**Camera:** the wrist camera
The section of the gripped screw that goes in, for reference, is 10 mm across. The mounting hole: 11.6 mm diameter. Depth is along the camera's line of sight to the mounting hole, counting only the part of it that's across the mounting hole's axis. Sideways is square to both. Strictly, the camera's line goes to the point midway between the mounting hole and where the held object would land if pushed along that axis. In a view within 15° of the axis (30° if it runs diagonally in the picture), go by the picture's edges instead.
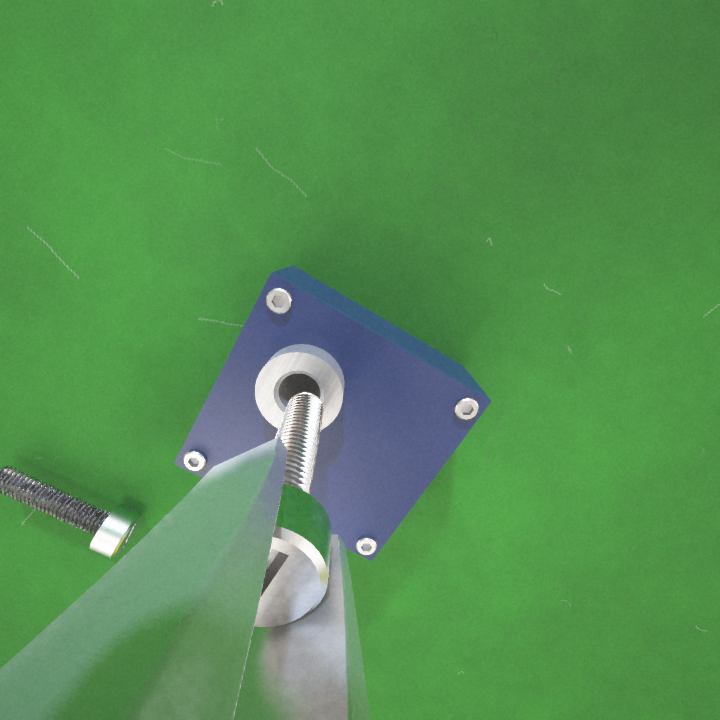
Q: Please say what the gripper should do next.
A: Tilt the gripped screw's back end 2 degrees left, pivoting on its tip. Shift the gripped screw 3.0 mm left and 2.2 mm to the near side. Then guide it straight in.
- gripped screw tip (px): (305, 408)
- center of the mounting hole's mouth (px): (298, 394)
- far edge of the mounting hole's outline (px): (291, 412)
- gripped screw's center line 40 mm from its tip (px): (279, 508)
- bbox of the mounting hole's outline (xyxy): [277, 374, 319, 414]
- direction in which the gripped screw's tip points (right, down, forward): [-0.01, -0.34, 0.94]
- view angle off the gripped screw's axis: 27 degrees
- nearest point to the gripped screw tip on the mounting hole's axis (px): (297, 396)
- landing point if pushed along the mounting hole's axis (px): (306, 405)
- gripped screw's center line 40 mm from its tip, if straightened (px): (273, 500)
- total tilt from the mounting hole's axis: 3 degrees
